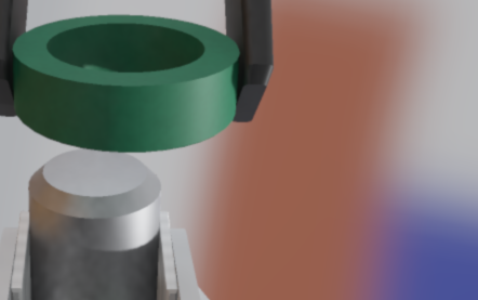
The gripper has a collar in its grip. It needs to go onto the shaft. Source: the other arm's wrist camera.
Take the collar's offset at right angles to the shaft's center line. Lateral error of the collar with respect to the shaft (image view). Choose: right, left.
Right
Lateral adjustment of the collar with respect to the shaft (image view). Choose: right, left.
Left
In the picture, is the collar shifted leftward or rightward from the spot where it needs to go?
It's shifted rightward.
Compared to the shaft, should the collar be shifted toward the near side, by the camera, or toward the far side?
Toward the far side, 4.5 mm.
